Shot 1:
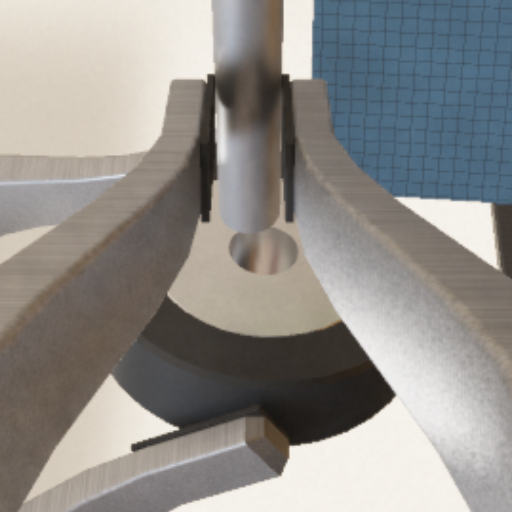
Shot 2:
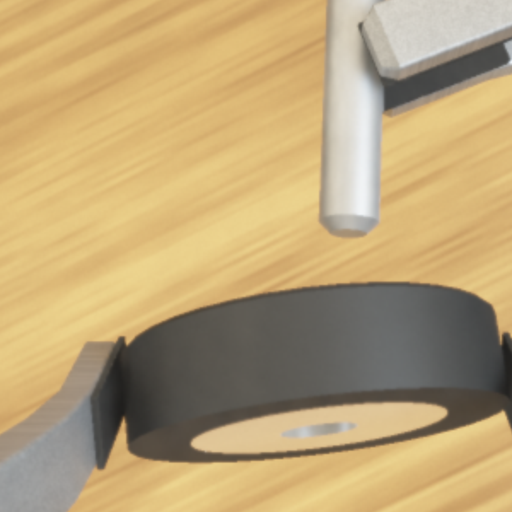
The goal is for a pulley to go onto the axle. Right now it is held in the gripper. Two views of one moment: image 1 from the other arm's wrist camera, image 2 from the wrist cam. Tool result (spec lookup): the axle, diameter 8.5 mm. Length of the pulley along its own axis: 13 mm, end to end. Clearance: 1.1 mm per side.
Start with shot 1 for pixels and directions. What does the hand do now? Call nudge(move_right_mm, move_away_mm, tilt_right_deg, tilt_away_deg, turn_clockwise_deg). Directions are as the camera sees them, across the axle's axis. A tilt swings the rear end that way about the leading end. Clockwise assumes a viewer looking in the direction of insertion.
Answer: nudge(-2.0, -5.1, 5, 9, 0)
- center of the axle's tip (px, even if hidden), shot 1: (249, 216)
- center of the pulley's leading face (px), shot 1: (263, 249)
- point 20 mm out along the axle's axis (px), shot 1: (250, 299)
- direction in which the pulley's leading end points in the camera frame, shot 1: [0.08, -0.83, -0.56]
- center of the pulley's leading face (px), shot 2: (307, 337)
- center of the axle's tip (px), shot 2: (348, 233)
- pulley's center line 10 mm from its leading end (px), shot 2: (316, 408)
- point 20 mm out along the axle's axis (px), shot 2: (343, 377)
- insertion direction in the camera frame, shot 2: [0.04, -0.99, 0.15]
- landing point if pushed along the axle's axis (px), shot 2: (311, 235)
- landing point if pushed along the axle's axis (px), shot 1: (263, 188)
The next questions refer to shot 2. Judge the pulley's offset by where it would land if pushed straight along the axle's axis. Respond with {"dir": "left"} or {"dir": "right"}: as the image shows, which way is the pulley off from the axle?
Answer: {"dir": "left"}
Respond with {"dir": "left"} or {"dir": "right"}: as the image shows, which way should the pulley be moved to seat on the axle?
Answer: {"dir": "right"}
